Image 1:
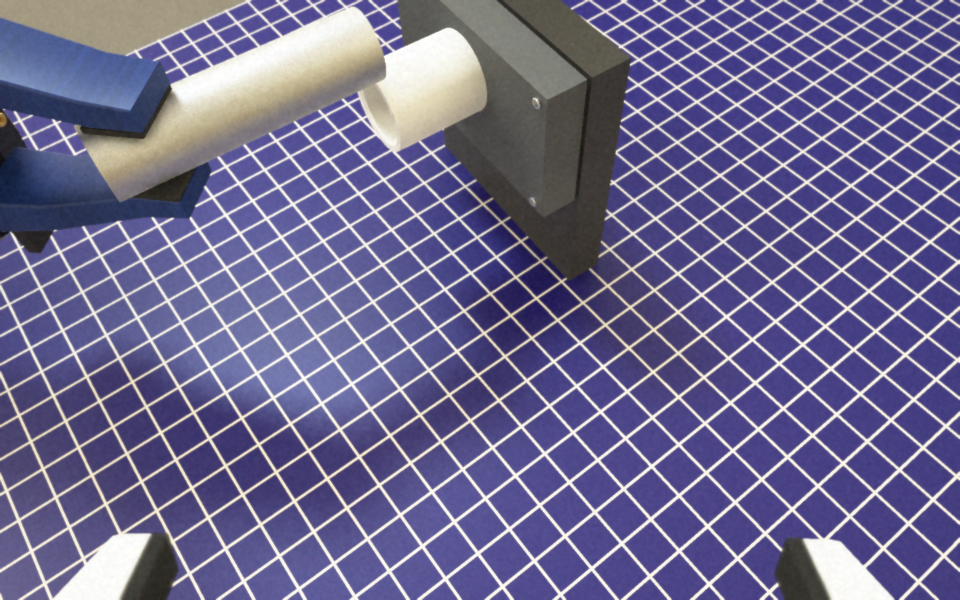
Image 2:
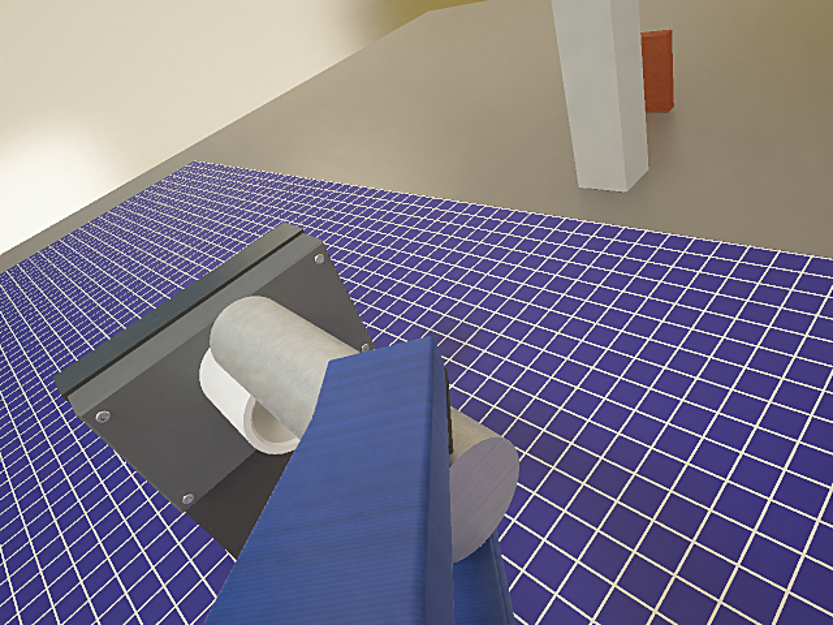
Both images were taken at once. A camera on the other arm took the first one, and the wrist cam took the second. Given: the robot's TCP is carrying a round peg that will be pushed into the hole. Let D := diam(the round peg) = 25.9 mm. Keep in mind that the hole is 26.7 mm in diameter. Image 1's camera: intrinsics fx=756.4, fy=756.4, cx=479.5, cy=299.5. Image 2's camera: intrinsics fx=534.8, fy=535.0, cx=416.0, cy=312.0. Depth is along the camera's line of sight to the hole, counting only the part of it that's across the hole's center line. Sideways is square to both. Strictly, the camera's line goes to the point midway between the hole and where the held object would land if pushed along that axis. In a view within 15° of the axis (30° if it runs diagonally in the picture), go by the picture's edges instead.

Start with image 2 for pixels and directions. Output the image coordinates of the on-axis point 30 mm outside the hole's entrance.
(337, 449)

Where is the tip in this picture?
(251, 335)

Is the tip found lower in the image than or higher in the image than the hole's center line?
higher

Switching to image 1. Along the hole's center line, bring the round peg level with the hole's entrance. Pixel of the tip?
(367, 44)

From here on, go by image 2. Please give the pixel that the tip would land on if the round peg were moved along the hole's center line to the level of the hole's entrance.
(250, 335)

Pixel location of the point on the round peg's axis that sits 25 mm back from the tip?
(289, 364)

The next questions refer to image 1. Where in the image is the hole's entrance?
(377, 111)

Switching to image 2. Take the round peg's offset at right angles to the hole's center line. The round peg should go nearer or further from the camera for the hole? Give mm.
Further, 31.2 mm.

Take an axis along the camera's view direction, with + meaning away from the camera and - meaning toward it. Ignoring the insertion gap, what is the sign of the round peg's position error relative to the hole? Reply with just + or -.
-

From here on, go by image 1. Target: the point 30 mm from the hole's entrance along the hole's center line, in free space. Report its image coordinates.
(307, 144)

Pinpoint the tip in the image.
(367, 44)

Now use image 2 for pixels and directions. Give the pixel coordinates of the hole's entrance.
(290, 408)
